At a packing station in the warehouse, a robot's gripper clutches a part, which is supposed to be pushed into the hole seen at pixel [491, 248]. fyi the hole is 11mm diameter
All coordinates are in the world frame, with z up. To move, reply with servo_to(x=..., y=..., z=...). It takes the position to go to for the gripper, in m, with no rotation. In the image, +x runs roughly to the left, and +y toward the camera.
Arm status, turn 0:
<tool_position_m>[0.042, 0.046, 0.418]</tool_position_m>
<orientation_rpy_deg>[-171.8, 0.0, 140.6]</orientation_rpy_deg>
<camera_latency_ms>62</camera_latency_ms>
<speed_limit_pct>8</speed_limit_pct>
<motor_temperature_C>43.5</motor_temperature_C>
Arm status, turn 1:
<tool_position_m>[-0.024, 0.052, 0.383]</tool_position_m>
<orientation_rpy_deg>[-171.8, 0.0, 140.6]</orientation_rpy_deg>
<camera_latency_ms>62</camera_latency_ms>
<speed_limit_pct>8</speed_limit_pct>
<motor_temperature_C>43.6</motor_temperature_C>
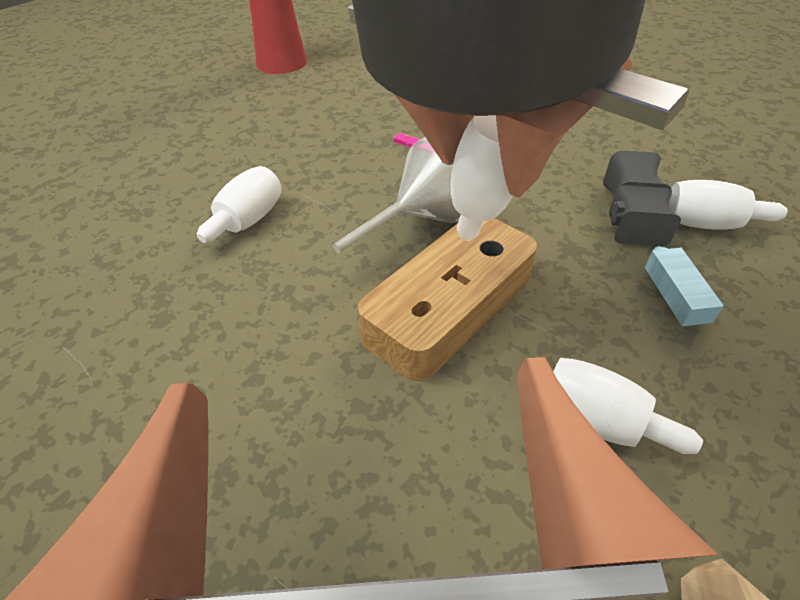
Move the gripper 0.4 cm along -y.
servo_to(x=-0.024, y=0.048, z=0.383)
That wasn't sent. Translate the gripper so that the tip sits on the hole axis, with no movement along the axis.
servo_to(x=-0.039, y=0.036, z=0.383)
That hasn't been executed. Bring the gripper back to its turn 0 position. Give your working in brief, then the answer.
Now at [-0.024, 0.052, 0.383]
Move by [0.066, -0.006, 0.035]
x: -0.024 + 0.066 = 0.042
y: 0.052 - 0.006 = 0.046
z: 0.383 + 0.035 = 0.418
Answer: servo_to(x=0.042, y=0.046, z=0.418)
